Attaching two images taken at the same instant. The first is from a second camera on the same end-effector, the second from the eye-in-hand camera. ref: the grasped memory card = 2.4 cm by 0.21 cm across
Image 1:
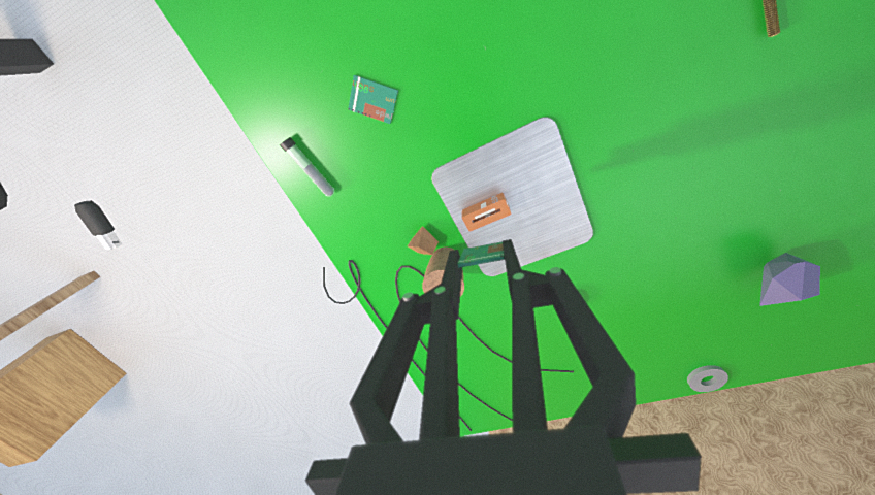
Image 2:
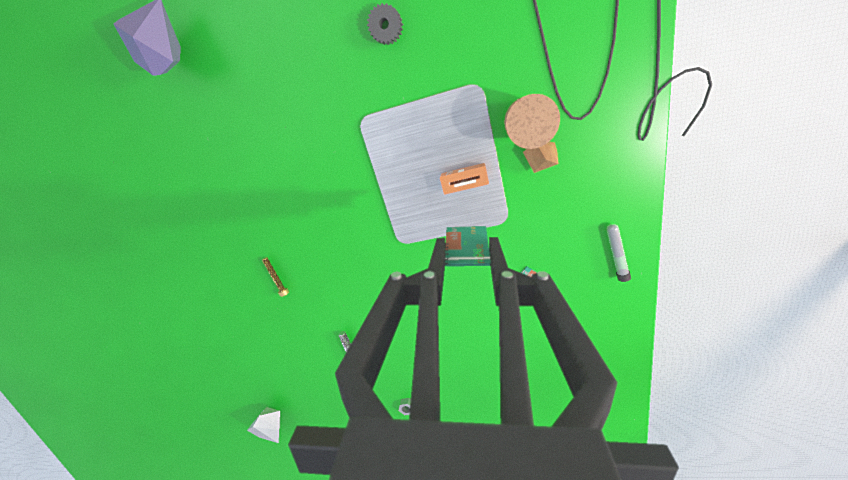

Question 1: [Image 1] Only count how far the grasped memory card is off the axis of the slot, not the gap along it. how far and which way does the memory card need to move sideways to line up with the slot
4 mm right

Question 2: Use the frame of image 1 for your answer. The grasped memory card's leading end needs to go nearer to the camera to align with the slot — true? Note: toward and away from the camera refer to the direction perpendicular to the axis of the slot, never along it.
No

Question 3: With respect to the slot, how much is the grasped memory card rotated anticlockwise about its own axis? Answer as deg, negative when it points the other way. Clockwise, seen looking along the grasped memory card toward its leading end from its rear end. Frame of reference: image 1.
-12

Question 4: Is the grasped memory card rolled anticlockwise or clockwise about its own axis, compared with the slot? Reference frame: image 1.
Clockwise

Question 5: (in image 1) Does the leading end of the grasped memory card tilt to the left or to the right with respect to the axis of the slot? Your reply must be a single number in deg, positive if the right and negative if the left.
4

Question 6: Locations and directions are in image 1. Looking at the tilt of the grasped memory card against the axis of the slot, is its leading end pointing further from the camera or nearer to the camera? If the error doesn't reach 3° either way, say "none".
Further

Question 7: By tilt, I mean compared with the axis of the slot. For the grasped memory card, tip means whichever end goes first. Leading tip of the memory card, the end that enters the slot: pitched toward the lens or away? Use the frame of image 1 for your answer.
Away

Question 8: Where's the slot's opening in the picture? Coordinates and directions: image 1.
(486, 215)

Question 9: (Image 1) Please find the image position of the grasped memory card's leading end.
(484, 246)

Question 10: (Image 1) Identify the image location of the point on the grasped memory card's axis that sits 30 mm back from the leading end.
(480, 261)

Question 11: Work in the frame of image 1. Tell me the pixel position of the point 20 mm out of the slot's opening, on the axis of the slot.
(487, 227)

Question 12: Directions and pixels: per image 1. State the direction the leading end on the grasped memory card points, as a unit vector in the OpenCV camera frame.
[0.17, -0.22, 0.96]

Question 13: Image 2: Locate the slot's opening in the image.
(464, 180)

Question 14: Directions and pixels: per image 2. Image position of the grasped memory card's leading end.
(466, 227)

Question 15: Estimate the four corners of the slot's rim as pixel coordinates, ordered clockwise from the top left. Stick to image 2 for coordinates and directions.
(448, 182), (479, 175), (479, 178), (449, 185)

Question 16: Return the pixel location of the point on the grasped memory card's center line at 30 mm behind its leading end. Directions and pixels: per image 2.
(467, 262)

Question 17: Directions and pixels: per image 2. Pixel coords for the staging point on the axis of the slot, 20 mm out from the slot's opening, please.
(463, 186)

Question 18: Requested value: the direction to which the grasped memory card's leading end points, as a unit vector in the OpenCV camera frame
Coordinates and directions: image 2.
[0.06, -0.63, 0.77]

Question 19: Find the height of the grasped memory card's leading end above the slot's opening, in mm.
67 mm

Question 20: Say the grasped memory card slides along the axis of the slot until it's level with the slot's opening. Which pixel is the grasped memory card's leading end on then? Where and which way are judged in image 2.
(467, 197)

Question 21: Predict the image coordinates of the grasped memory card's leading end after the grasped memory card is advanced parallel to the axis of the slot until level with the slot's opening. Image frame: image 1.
(480, 201)
